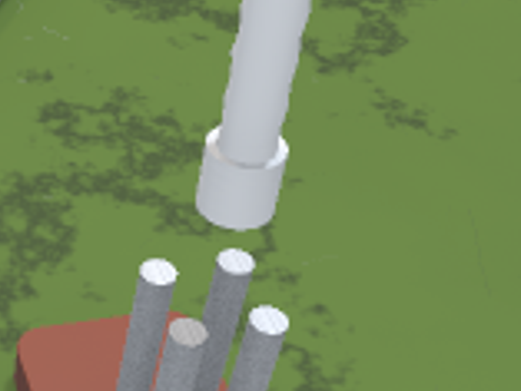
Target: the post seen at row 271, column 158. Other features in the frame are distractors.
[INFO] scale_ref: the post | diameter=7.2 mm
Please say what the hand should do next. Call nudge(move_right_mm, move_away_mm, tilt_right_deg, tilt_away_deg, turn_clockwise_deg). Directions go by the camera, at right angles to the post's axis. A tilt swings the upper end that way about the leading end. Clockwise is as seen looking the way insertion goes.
nudge(-10.9, 2.7, 2, -2, 0)
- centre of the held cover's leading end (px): (234, 206)
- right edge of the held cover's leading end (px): (273, 213)
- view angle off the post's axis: 46°
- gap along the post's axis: 23.3 mm
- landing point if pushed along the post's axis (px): (211, 293)
